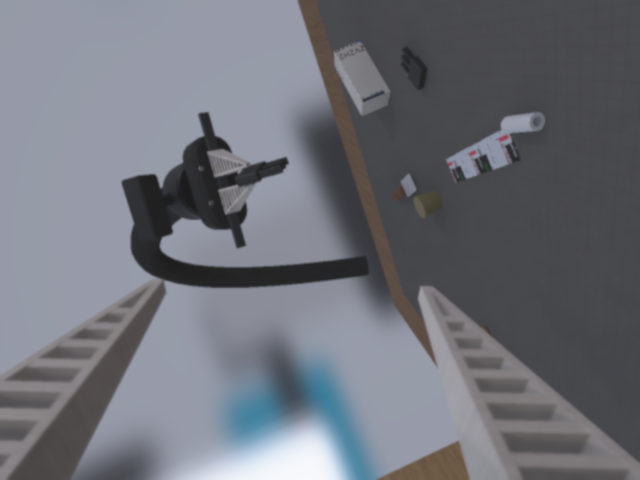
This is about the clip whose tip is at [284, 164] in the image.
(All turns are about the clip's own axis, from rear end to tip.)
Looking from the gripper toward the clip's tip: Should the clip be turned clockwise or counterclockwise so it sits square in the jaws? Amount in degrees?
counterclockwise, 19°
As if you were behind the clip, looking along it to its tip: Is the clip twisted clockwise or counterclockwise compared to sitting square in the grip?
clockwise
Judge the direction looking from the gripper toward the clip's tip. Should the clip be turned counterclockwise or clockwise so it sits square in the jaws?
counterclockwise
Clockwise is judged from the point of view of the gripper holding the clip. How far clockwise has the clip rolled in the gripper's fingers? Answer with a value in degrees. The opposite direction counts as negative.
+19
